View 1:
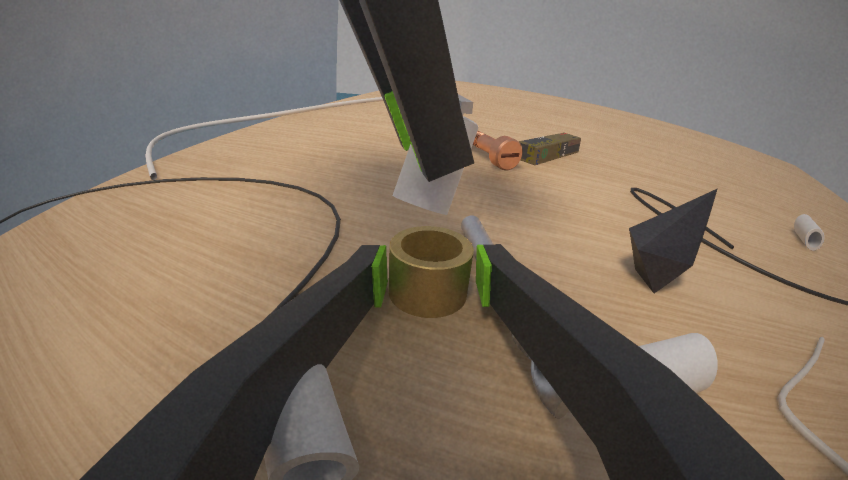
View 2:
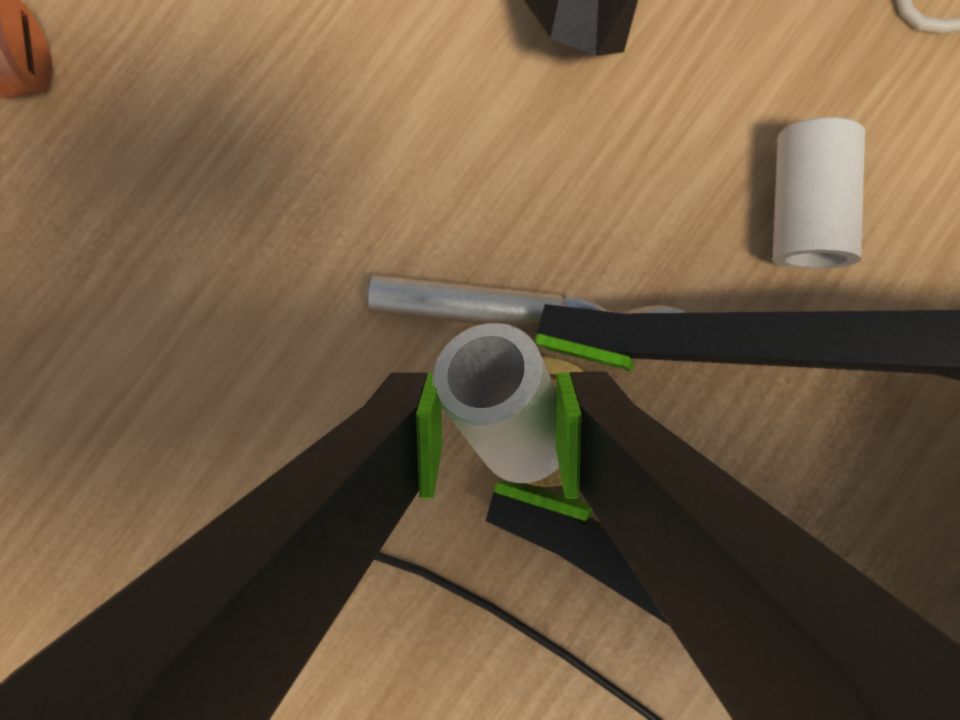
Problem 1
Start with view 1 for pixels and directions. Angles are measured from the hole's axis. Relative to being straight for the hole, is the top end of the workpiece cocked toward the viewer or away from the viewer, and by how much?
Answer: Away from the viewer, 20°

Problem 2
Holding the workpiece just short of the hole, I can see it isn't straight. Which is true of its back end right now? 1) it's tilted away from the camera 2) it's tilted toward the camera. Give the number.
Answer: 1

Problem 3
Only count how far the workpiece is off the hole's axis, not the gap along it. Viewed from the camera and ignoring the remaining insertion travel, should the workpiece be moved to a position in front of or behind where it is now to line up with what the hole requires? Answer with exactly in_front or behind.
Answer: in_front

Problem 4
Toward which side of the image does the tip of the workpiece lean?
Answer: Left

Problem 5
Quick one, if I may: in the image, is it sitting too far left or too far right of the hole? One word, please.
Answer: left

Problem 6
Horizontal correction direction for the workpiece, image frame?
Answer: right
